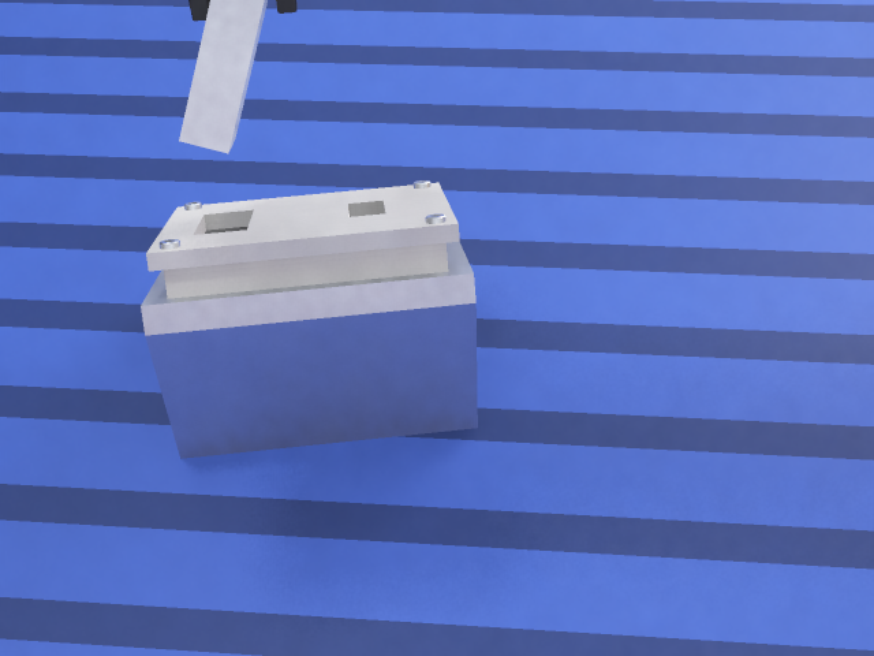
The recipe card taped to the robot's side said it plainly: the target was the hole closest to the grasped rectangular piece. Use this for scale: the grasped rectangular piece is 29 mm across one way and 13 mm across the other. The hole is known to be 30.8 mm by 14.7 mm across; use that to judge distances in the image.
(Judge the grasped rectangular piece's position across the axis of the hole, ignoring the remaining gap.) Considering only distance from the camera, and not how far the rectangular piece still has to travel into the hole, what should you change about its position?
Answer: Move it farther from the camera

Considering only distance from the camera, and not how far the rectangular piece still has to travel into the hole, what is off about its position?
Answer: It is too close to the camera

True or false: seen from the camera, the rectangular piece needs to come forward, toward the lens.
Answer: False

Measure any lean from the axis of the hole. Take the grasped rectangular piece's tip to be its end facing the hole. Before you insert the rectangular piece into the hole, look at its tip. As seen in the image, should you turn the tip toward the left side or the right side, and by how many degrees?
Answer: The right side, 20 degrees

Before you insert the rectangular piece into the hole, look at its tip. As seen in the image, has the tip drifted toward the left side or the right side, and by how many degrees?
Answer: The left side, 20 degrees

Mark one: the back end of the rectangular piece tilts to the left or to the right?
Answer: right

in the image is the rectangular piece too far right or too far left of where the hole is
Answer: too far left

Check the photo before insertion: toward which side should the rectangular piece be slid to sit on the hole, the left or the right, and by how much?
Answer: The right, 2 mm

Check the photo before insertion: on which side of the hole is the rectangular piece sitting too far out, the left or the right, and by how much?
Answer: The left, 2 mm
